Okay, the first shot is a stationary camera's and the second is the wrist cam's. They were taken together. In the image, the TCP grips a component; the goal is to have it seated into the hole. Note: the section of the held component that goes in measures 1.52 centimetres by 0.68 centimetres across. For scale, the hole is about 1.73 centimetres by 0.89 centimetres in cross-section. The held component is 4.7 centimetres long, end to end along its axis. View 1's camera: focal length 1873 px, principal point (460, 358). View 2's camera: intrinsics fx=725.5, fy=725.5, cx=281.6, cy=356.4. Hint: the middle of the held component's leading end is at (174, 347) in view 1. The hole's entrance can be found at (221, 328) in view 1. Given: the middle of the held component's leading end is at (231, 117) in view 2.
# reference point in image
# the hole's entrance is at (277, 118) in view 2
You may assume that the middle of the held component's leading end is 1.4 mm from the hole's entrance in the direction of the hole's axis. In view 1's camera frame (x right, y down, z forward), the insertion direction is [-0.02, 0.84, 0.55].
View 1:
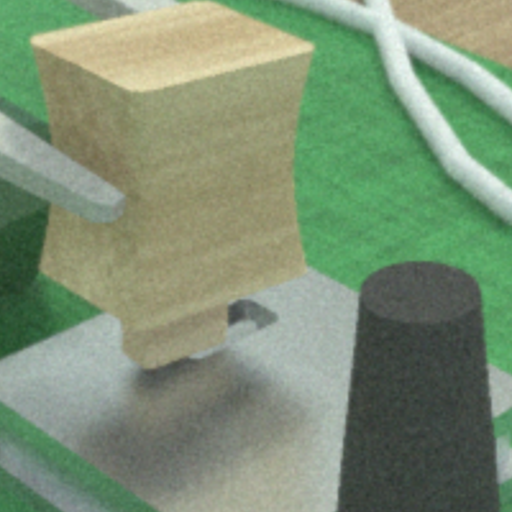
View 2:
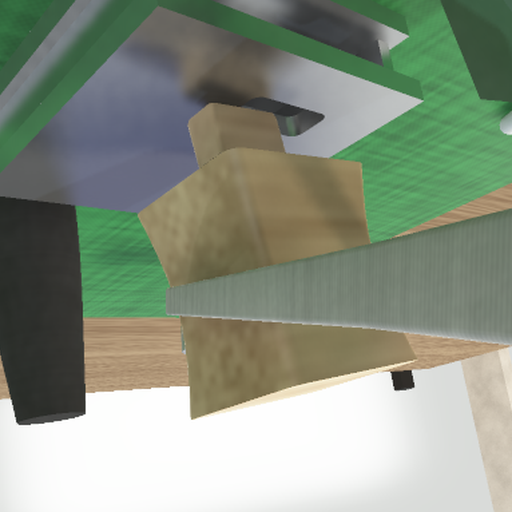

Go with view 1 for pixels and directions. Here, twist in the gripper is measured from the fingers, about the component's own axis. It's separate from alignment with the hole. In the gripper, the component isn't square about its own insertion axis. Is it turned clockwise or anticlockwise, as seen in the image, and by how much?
clockwise, 12.6°
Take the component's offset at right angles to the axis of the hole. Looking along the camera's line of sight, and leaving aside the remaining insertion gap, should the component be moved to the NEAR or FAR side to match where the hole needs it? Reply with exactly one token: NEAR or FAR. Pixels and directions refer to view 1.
FAR
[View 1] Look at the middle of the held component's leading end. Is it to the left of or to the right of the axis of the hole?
left
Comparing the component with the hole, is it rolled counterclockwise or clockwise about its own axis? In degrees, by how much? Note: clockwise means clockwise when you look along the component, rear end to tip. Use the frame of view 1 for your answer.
clockwise, 1.3°
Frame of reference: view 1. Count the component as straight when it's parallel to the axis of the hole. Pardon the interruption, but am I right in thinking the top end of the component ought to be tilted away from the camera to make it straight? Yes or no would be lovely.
No
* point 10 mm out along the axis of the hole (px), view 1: (218, 271)
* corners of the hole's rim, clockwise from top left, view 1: (157, 338), (245, 296), (283, 318), (196, 361)
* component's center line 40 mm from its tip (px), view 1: (173, 92)
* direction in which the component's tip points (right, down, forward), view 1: [-0.07, 0.88, 0.48]
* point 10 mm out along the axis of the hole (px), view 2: (287, 171)
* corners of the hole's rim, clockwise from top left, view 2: (223, 120), (256, 94), (329, 115), (295, 138)
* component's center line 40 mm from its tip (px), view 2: (294, 347)
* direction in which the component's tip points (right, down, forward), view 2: [-0.26, -0.96, 0.10]
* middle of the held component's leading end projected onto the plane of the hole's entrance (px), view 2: (230, 109)
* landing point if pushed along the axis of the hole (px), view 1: (175, 355)
